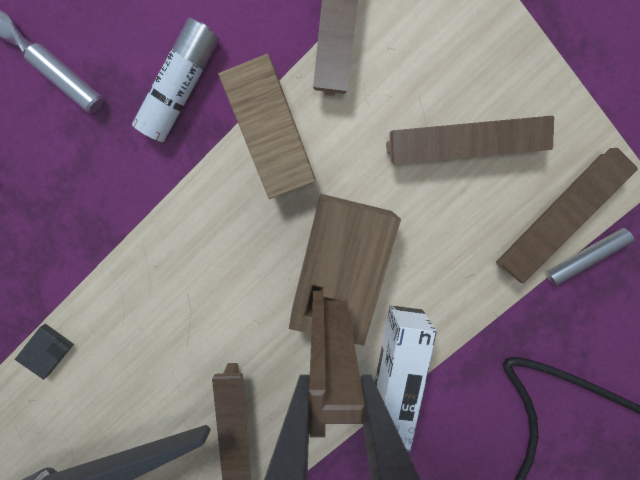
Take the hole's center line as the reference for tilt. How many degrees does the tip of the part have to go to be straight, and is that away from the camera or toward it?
2°, away from the camera
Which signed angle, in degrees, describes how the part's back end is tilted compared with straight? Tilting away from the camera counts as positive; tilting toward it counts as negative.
+2°
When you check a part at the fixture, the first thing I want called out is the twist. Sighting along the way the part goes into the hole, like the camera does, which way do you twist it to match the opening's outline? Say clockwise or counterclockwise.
clockwise
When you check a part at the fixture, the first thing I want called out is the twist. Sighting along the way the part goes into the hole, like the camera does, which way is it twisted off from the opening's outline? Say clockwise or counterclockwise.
counterclockwise
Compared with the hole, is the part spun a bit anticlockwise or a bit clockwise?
anticlockwise
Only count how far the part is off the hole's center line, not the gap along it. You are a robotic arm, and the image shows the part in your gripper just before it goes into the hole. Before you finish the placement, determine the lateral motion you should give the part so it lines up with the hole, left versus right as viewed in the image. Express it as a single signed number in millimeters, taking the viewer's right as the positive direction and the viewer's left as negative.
-3.0 mm
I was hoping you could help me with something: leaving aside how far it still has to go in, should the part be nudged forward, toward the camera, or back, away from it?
back
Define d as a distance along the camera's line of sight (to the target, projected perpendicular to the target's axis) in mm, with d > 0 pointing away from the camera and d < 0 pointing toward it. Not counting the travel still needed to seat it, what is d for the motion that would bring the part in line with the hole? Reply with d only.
3.5
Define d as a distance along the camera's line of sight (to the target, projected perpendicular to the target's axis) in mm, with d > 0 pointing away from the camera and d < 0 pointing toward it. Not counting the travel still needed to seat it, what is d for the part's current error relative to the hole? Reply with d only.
-3.5
